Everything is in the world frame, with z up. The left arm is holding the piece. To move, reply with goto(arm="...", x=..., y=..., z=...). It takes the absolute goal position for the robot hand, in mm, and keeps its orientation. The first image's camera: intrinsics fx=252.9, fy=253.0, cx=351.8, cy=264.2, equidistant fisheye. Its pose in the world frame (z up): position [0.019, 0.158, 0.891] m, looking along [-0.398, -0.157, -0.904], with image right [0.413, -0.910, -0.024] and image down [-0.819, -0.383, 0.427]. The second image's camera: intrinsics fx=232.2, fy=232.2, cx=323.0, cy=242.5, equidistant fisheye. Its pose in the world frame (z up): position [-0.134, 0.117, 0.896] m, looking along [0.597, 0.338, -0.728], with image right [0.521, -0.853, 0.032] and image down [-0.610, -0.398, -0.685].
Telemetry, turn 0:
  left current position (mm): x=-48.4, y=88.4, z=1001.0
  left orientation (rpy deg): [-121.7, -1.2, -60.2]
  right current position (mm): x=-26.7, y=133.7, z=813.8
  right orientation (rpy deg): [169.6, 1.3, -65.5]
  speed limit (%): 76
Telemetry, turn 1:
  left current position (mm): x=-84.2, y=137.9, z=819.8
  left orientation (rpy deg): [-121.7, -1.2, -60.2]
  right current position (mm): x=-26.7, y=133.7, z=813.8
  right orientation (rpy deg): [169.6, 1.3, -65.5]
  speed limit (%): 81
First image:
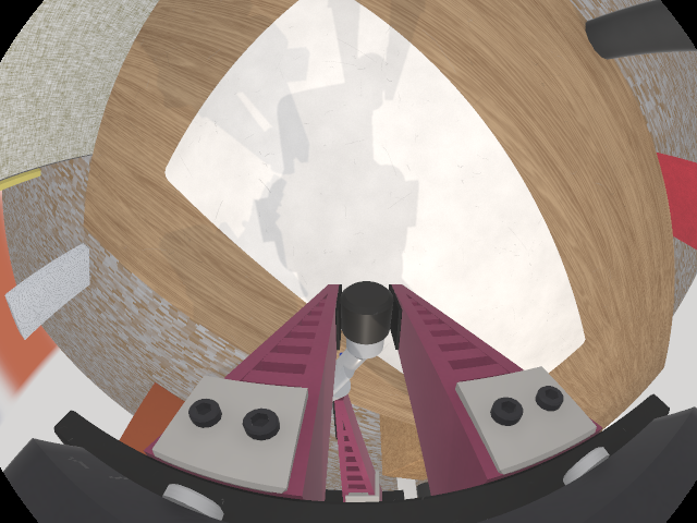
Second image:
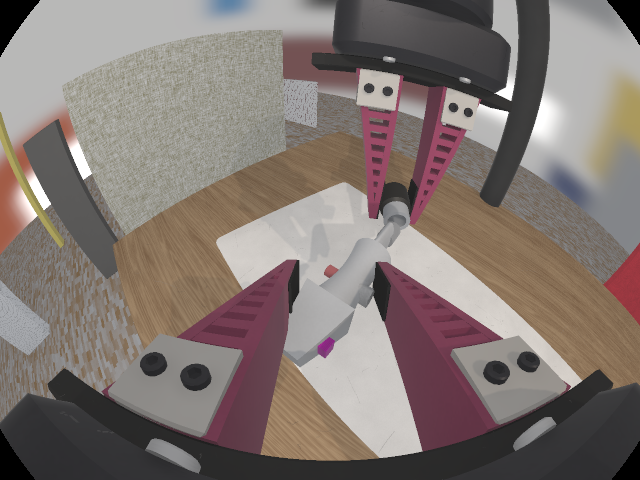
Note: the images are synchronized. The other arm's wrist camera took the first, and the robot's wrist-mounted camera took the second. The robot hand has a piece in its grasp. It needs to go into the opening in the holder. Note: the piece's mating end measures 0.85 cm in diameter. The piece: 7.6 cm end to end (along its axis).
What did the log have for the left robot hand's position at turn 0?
x=-48.4, y=88.4, z=1001.0
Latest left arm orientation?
[-121.7, -1.2, -60.2]
